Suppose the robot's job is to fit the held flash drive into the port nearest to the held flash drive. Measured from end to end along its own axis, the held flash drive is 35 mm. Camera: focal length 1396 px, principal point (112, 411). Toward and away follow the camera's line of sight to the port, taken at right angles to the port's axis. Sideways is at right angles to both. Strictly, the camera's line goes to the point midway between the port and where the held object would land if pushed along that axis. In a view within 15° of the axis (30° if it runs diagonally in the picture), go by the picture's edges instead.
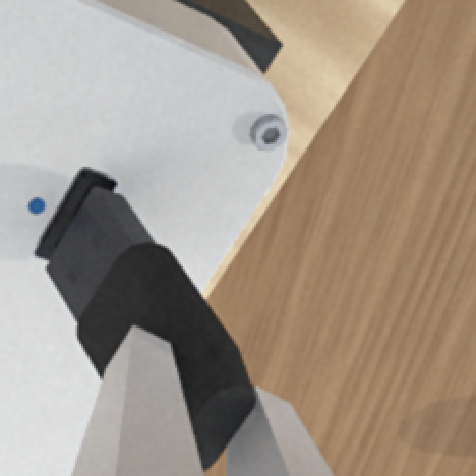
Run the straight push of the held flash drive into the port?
Not yet. Tilt the held flash drive's tail end 4.1° left and 5.5° towards the camera, pivoting on its leading end. Then slide it straight in.

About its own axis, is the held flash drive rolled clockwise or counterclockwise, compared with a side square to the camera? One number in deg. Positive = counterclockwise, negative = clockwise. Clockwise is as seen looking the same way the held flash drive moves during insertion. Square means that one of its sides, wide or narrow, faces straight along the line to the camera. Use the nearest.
33.5

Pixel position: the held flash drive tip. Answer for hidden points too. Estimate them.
(83, 231)

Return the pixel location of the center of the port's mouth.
(75, 218)

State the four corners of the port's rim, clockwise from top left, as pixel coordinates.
(82, 167), (119, 181), (68, 267), (31, 255)

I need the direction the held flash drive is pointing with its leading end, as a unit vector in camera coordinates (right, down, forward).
[-0.38, -0.66, 0.65]

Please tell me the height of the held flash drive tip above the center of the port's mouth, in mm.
3 mm

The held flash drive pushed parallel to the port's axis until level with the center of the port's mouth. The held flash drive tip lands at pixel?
(77, 219)

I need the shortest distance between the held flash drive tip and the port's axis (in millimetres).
0 mm
